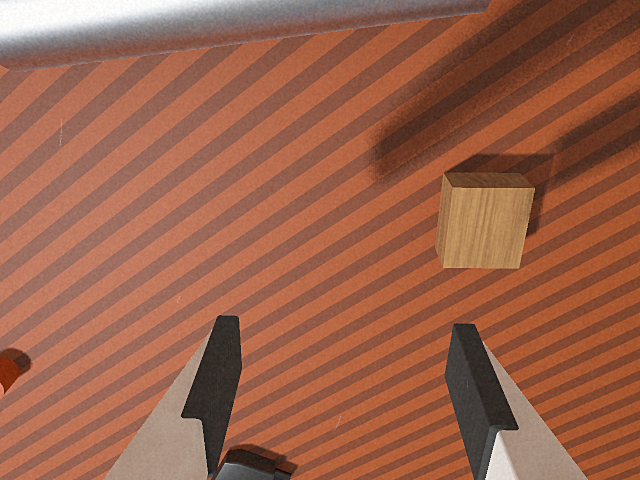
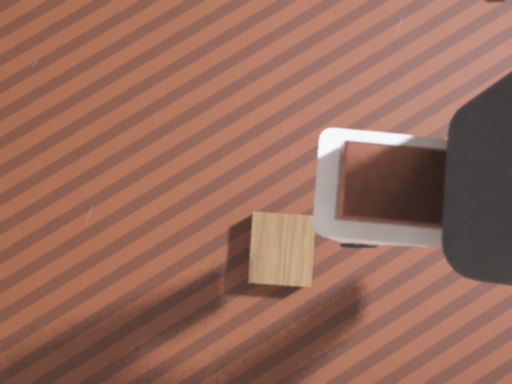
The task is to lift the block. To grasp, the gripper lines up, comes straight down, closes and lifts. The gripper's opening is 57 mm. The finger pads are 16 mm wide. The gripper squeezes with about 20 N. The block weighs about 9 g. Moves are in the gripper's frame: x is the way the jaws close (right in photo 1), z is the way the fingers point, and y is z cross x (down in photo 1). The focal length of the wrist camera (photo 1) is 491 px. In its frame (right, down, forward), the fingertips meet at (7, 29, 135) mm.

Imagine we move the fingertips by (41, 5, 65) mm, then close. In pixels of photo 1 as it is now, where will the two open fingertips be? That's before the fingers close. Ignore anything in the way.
(371, 252) and (516, 257)

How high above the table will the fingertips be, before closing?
6 mm

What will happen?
It's held firmly, and lifts cleanly.
